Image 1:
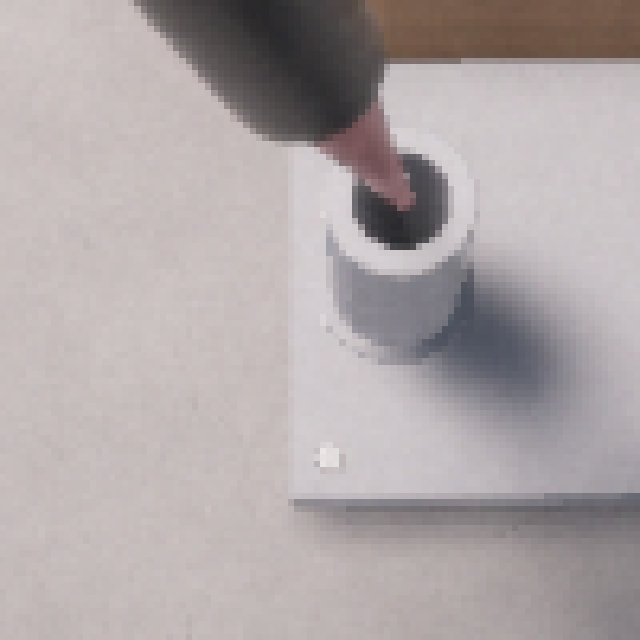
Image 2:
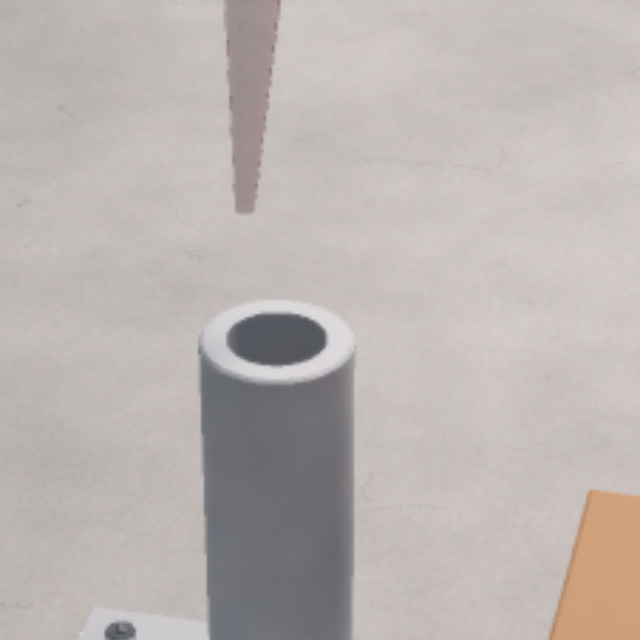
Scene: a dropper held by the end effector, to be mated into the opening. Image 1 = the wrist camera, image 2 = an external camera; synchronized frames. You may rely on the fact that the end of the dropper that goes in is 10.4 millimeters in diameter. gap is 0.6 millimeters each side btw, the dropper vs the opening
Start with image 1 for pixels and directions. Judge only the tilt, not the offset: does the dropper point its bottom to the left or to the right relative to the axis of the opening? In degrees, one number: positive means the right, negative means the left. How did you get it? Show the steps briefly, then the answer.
Bottom at [402, 198]
50 mm back along its center line: [306, 68]
If it were straight, that would be at [412, 68]
The difference has a component of 105.8 px to the left
At about 11.83 px/mm, that's 105.8 / 11.83 = 8.9 mm
Its upper end leans asin(8.9 / 50) = 10° that way, so its bottom points to the right
=> 10

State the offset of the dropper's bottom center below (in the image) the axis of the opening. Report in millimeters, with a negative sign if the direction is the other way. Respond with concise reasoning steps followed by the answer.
Bottom at [402, 198], opening at [401, 200]
Gap along the axis ≈ 16.3 mm
Pushed straight in, it lands at [400, 230]
Its miss has a component of 30.1 px toward the bottom of the picture
Scale that way ≈ 8.57 px/mm
Offset = 30.1 / 8.57 = 3.5 mm
=> 3.5
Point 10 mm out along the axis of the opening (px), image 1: [402, 180]
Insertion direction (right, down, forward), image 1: [0.02, 0.31, 0.95]
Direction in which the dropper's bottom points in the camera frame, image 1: [0.20, 0.31, 0.93]
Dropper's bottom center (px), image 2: [244, 210]
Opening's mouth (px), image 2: [276, 338]
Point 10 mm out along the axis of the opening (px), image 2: [275, 263]
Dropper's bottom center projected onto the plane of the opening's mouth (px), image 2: [247, 334]

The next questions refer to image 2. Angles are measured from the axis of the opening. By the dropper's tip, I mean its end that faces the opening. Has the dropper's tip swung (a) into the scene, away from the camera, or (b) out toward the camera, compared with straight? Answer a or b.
b
